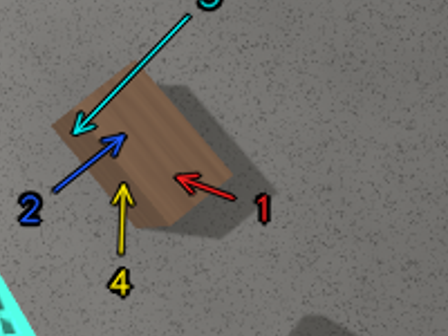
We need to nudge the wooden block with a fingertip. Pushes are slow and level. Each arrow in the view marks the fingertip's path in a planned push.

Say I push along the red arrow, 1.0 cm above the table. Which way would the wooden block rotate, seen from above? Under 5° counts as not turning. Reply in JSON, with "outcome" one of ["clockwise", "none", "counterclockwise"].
{"outcome": "none"}
